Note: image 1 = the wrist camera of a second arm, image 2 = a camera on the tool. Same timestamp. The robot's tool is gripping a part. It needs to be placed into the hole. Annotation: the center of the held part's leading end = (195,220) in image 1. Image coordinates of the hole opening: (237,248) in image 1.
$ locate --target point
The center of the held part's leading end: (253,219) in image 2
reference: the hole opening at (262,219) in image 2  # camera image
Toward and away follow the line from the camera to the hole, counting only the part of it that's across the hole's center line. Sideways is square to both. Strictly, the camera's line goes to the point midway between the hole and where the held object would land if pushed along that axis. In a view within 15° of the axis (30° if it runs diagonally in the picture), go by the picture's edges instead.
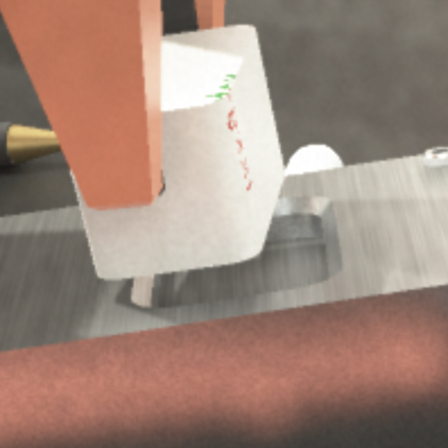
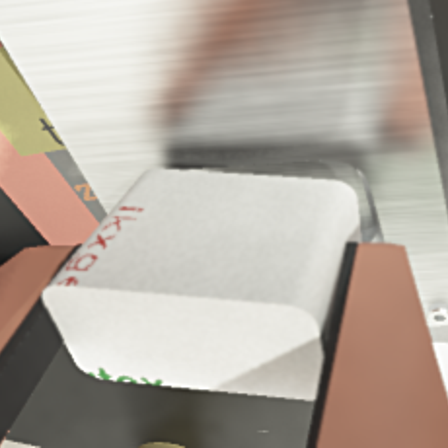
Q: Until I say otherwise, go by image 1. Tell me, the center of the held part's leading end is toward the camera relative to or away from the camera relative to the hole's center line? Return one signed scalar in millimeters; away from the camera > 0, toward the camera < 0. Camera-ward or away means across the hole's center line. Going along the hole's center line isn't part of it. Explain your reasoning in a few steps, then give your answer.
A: Image 1: leading end at (195,220), hole at (237,248)
Image 2: leading end at (253,219), hole at (262,219)
Let g be the gap along the axis, d the offset away from image 1's camera, and s the offset to the right in image 1
s ≈ -4.9 mm
In image 1 it looks 4.6 mm out along the axis: 0.96 g + 0.27 d = 4.6
In image 2 it looks -1.4 mm across the axis (right is positive): 0.82 d + 0.58 s = -1.4
Solving: g = 4.3 mm, d = 1.8 mm
=> 1.8
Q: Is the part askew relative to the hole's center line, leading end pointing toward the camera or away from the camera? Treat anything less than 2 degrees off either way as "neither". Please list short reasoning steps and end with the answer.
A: Leading end at (195,220)
20 mm back along its center line: (163,78)
If it were straight, that would be at (168,76)
The difference has a component of 1.4 px toward the camera
At about 1.53 px/mm, that's 1.4 / 1.53 = 0.9 mm
Its tail end leans asin(0.9 / 20) = 3° that way, so its leading end points away from the camera
=> away
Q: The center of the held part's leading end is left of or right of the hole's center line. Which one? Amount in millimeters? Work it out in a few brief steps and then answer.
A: Leading end at (195,220), hole at (237,248)
Gap along the axis ≈ 4.2 mm
Pushed straight in, it lands at (201,250)
Its miss has a component of 36.2 px left
Scale that way ≈ 7.31 px/mm
Offset = 36.2 / 7.31 = 5.0 mm
=> left, 5.0 mm
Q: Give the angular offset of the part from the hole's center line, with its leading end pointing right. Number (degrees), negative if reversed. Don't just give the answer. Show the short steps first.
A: Leading end at (195,220)
20 mm back along its center line: (163,78)
If it were straight, that would be at (168,76)
The difference has a component of 5.3 px left
At about 7.58 px/mm, that's 5.3 / 7.58 = 0.7 mm
Its tail end leans asin(0.7 / 20) = 2° that way, so its leading end points right
=> 2
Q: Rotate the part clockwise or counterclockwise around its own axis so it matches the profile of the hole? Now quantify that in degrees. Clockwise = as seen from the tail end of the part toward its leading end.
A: counterclockwise, 7 degrees
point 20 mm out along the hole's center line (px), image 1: (211,104)
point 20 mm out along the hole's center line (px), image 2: (215,330)
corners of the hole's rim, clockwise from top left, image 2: (138,181), (353,166), (378,254), (184,265)
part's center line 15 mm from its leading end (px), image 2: (210,302)
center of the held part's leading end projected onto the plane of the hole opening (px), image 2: (262,200)
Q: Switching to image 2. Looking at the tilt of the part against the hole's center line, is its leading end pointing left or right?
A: right
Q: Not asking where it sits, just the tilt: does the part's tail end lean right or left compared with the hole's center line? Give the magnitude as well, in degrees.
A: left, 3 degrees
